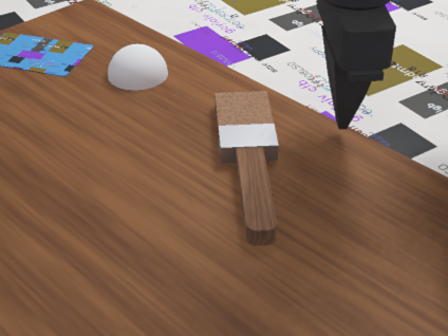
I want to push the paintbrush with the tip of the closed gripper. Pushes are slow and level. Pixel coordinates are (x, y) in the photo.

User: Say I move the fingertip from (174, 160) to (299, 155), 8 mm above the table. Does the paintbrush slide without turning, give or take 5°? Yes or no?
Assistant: No
